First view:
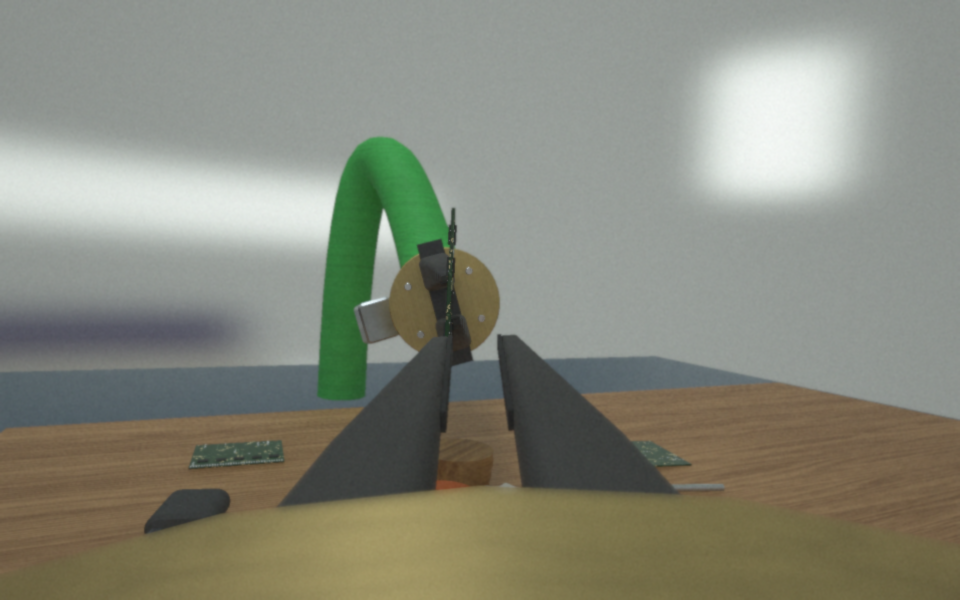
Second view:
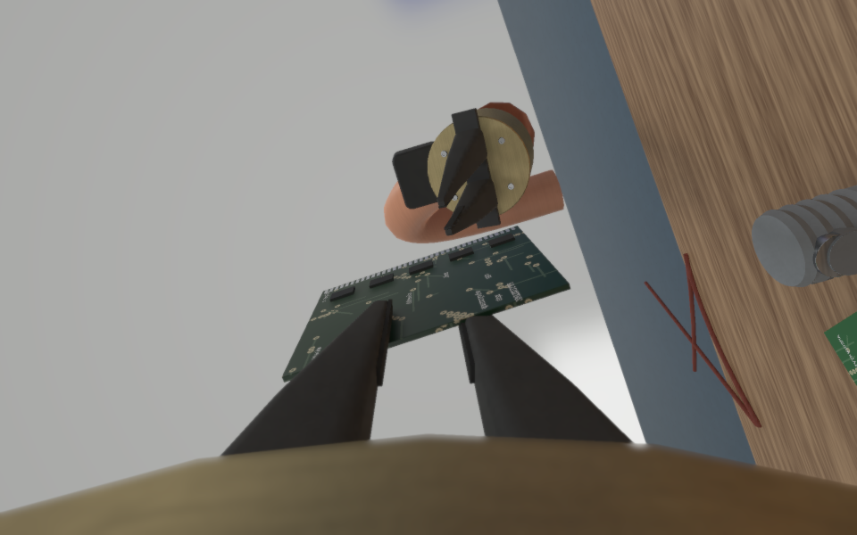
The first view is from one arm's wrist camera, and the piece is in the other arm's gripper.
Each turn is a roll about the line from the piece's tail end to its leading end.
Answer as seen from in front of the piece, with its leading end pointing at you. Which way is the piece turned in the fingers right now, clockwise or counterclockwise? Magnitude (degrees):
18° clockwise

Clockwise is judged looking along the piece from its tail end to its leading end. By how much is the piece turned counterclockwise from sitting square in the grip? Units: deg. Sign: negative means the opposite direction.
18

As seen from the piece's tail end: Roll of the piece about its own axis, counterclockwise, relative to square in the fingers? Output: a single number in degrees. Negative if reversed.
18
